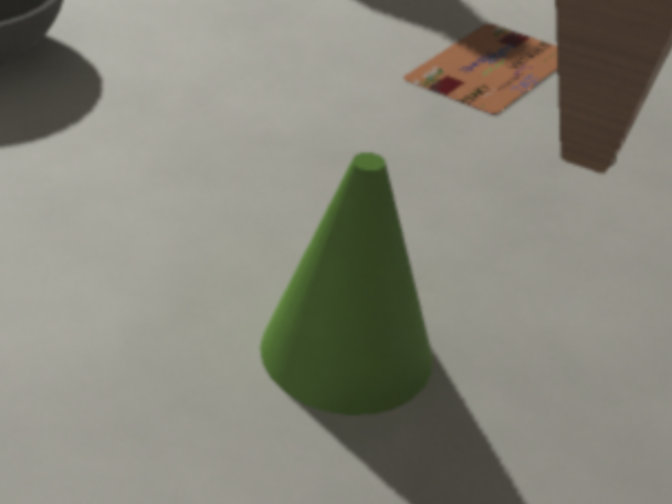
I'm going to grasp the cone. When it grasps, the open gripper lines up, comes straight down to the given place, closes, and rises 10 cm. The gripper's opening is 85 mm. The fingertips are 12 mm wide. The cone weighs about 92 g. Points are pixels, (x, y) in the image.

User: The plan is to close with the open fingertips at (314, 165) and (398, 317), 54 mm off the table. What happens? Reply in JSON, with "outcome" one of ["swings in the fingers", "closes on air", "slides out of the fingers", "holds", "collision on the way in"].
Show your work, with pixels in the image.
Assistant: Way in: clear.
The fingers overlap it by 29 mm from their tips.
Width at the pads: 27 mm
Once gripped, the pads press on it about 15° from head-on.
Weight: about 92 g
Center of mass: (352, 300), 3 mm horizontally from the middle of where it's gripped
The pads can hold that.
Answer: {"outcome": "holds"}
